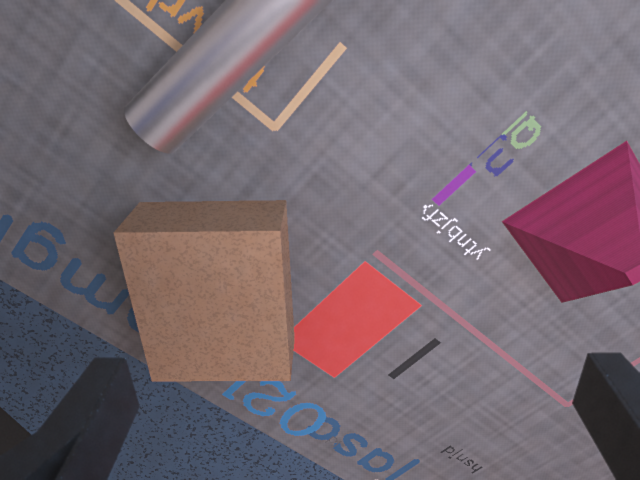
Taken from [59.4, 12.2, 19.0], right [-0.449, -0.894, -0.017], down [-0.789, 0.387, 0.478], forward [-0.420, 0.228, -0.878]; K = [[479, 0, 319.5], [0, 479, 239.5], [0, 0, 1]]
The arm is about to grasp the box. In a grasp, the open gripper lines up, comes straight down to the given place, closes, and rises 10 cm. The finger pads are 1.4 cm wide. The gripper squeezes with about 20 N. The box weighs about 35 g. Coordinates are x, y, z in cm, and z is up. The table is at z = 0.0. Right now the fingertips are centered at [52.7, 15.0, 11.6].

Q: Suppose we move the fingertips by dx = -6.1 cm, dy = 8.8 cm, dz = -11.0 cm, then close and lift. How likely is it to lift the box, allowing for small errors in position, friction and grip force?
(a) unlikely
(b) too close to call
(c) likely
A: b

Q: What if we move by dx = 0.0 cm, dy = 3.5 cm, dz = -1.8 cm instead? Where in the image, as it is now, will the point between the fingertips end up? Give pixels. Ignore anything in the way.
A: [224, 373]

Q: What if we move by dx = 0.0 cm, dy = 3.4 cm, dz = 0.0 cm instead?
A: [214, 429]
